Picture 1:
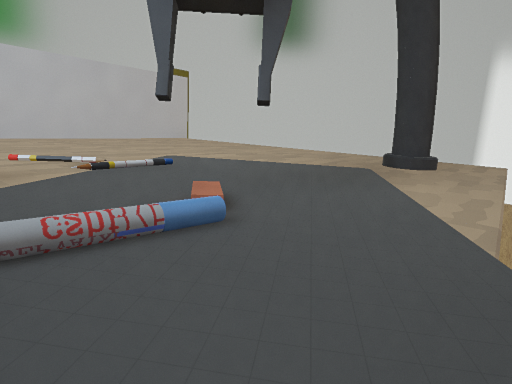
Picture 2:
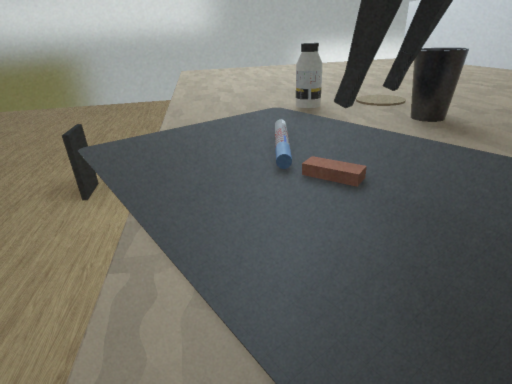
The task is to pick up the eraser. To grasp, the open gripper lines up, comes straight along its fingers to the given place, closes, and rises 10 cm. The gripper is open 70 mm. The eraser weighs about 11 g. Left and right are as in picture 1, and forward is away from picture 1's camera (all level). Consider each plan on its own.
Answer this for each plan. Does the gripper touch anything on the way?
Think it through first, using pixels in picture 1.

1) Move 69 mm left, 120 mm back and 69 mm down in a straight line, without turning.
Path of the gripper's tip: (213, 100) to (37, 223)
Height above the table: 78 mm to 8 mm
After 134 mm, a finger hits the marker at (159, 203).
Answer: Yes.

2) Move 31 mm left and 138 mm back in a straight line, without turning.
Path of the gripper's tip: (213, 100) to (91, 73)
Height above the table: 78 mm to 78 mm
Nothing is in the way.
Answer: No.

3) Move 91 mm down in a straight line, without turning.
Path of the gripper's tip: (213, 100) to (210, 210)
Height above the table: 78 mm to -13 mm
After 76 mm, a finger hits the table at (169, 192).
Answer: Yes.

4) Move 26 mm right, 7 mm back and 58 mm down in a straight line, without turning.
Path of the gripper's tip: (213, 100) to (242, 175)
Height above the table: 78 mm to 20 mm
Nothing is in the way.
Answer: No.

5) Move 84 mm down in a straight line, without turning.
Path of the gripper's tip: (213, 100) to (211, 202)
Height above the table: 78 mm to -6 mm
After 76 mm, a finger hits the table at (169, 192).
Answer: Yes.
